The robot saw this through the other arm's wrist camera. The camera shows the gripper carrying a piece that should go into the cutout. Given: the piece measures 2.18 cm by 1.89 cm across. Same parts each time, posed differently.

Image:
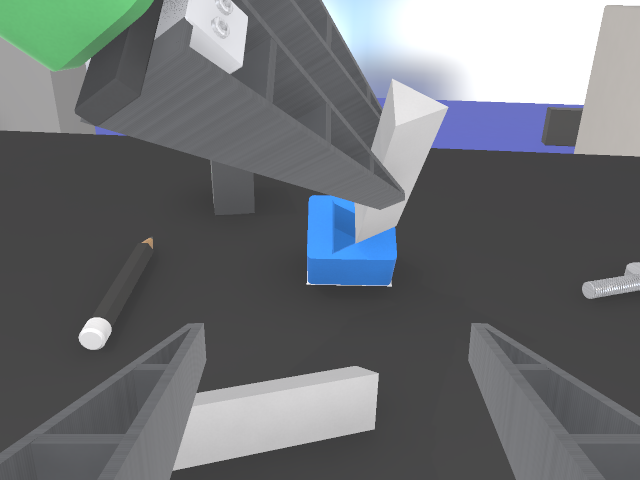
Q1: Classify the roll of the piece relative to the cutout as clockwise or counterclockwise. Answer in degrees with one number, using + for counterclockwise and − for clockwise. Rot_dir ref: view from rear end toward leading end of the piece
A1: 0
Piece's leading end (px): (368, 223)
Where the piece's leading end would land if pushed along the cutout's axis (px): (368, 226)

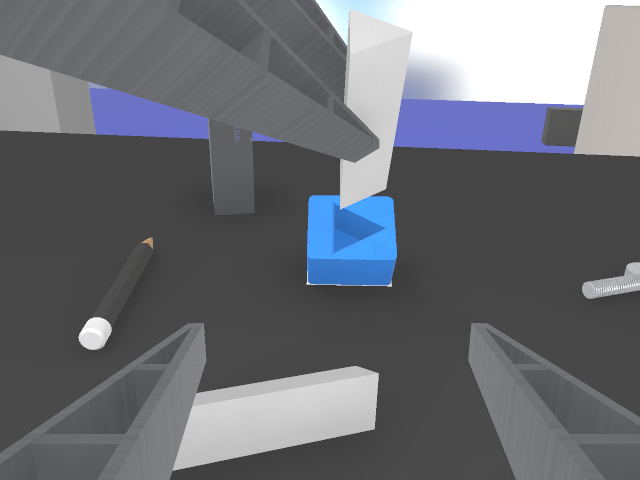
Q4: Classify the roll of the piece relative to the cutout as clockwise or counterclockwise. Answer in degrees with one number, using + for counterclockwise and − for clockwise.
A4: 0
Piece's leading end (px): (355, 188)
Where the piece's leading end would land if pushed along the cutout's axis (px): (351, 226)

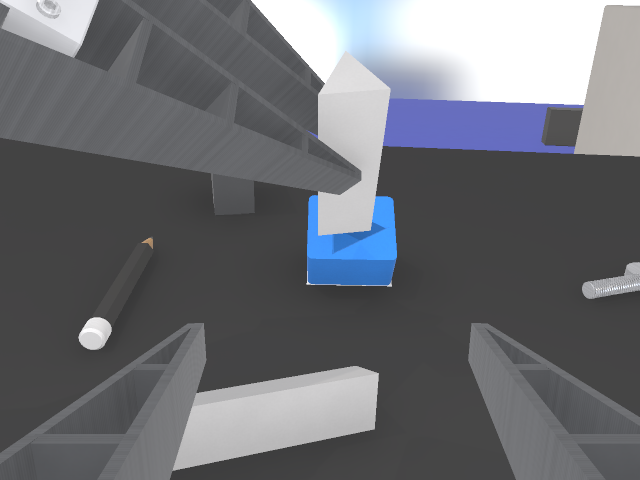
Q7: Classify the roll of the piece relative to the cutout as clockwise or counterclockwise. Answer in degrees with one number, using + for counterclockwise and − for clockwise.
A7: -22
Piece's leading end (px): (342, 220)
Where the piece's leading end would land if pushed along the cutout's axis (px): (340, 244)

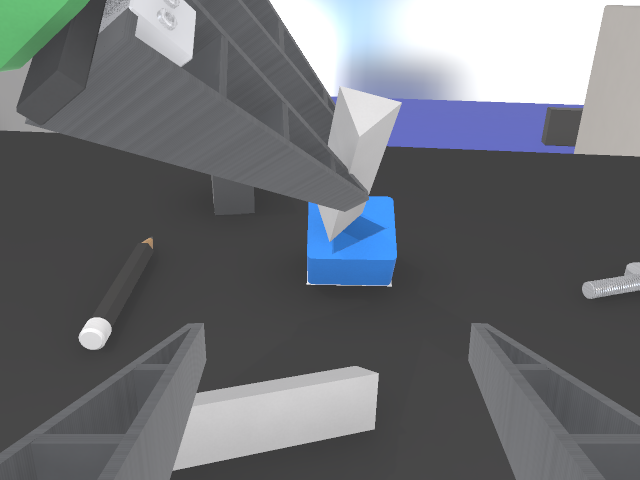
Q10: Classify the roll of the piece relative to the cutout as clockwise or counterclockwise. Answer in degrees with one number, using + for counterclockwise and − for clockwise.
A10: 18
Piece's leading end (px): (336, 218)
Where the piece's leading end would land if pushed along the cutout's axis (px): (335, 221)

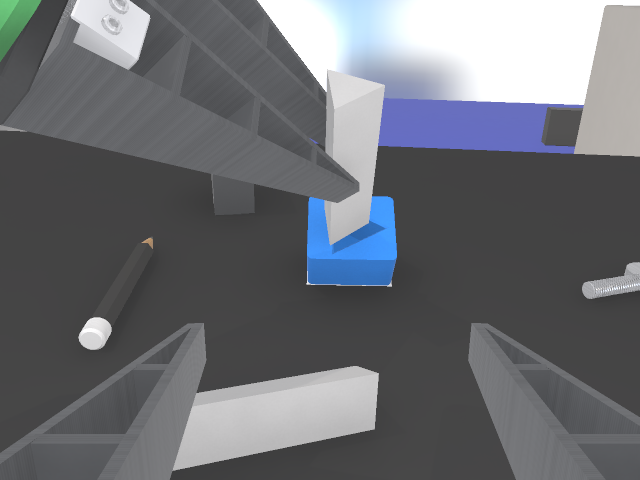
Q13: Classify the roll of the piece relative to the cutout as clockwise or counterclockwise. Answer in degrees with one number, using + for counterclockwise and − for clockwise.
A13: 7
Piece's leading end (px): (341, 225)
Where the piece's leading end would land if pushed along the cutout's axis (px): (340, 227)

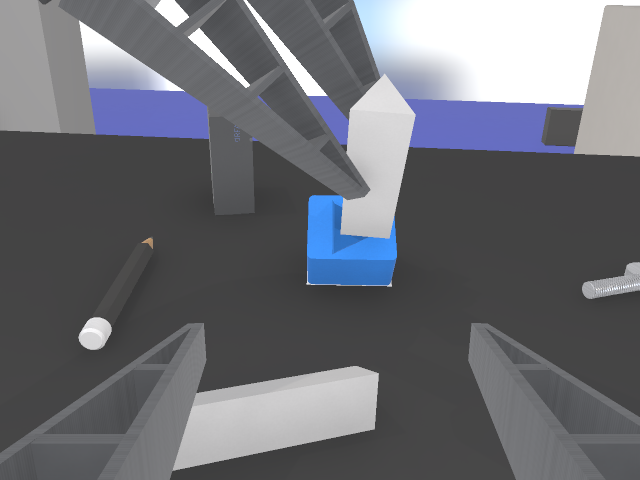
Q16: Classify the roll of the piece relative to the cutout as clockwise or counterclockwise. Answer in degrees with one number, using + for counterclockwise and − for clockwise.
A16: -35
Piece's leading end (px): (365, 224)
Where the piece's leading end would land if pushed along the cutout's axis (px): (365, 226)

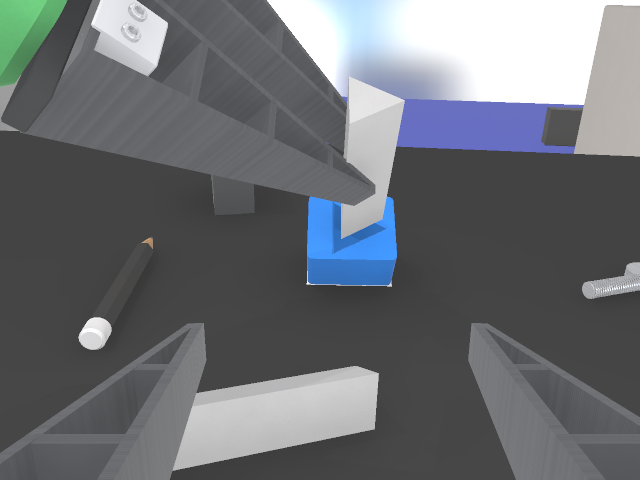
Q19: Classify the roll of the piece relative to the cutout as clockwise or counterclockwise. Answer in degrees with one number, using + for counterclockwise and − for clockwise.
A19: 0
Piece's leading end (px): (354, 218)
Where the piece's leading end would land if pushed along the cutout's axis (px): (354, 219)

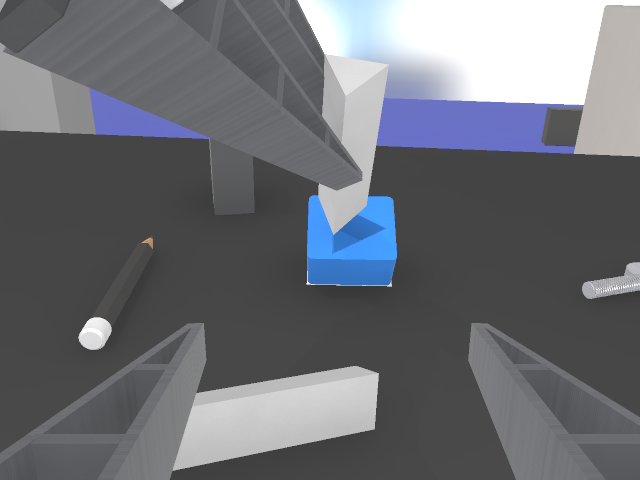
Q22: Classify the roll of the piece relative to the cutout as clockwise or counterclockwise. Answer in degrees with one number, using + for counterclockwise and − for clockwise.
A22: 18
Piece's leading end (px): (339, 212)
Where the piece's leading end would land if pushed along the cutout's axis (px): (338, 225)
